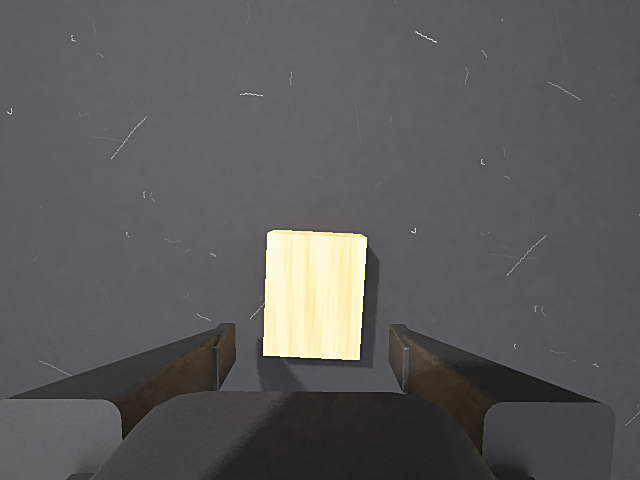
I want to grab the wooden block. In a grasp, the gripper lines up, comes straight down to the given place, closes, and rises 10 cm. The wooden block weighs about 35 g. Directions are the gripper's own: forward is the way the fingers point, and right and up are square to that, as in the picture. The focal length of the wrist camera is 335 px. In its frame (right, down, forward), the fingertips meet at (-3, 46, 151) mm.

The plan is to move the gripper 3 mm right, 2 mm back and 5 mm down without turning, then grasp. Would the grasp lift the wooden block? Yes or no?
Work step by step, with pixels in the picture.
Open fingertips: (242, 353) and (396, 354)
Their height above the table: 29 mm
Way in: clear.
Between the pads: nothing. They close 6 mm short of it.
Answer: No

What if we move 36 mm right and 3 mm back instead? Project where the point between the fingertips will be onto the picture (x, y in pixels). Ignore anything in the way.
(393, 346)

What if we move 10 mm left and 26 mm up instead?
(290, 286)

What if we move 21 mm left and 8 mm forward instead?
(269, 335)

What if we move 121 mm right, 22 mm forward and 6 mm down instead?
(547, 338)

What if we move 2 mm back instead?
(312, 344)

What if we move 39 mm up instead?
(312, 256)
